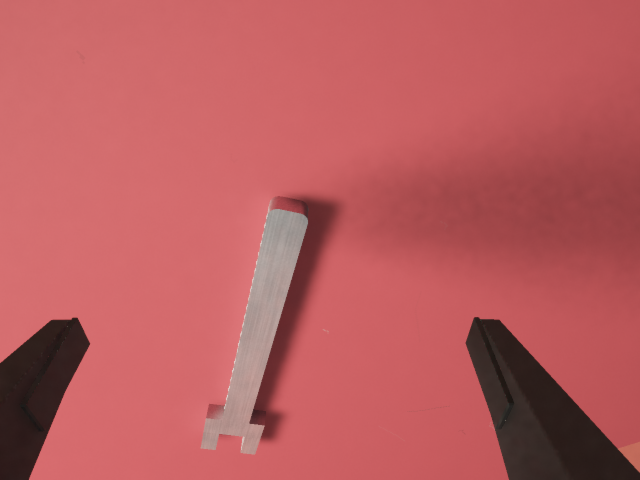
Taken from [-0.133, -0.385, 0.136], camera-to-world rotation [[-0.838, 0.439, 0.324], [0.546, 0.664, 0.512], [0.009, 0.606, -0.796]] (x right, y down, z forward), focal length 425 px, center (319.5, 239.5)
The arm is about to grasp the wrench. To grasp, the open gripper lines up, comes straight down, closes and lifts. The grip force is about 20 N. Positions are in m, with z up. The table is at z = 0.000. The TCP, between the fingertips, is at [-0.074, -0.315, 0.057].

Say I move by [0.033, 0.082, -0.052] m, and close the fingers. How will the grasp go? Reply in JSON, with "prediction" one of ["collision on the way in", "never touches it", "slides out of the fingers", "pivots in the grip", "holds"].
{"prediction": "holds"}

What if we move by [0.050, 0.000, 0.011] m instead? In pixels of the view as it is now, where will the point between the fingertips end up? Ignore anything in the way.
[137, 422]

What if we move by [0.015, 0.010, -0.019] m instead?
[264, 319]

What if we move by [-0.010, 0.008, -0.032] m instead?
[322, 259]

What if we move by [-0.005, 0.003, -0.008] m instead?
[298, 308]
